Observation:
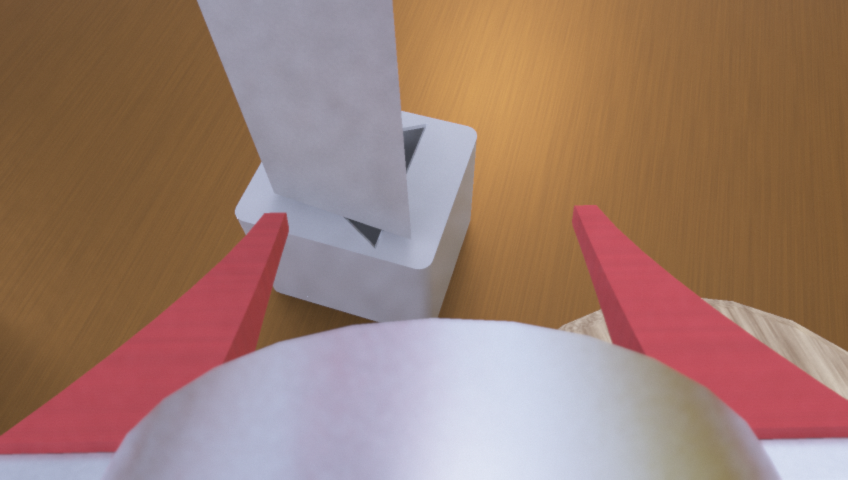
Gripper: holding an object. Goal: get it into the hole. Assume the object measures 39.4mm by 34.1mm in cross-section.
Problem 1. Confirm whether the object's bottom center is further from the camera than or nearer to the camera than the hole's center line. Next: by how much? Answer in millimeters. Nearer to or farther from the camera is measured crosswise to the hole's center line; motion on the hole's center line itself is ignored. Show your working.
Bottom at (359, 182), hole at (359, 171)
Gap along the axis ≈ 0.9 mm
Pushed straight in, it lands at (360, 184)
Its miss has a component of 12.8 px nearer to the camera
Scale that way ≈ 3.0 px/mm
Offset = 12.8 / 3.0 = 4.3 mm
So: nearer, 4.3 mm
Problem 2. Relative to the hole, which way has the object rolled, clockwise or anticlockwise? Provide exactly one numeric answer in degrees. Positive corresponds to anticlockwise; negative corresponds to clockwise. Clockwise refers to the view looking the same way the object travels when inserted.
26
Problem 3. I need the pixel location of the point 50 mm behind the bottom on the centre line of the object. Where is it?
(331, 32)
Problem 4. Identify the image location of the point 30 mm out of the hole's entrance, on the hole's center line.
(345, 93)
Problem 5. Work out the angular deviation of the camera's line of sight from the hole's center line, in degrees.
37°
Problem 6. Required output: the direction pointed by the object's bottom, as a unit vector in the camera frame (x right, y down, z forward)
[0.02, 0.51, 0.86]
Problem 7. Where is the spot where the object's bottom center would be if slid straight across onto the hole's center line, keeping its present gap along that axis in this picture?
(359, 169)
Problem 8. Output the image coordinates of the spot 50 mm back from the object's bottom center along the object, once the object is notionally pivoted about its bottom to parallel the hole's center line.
(331, 33)
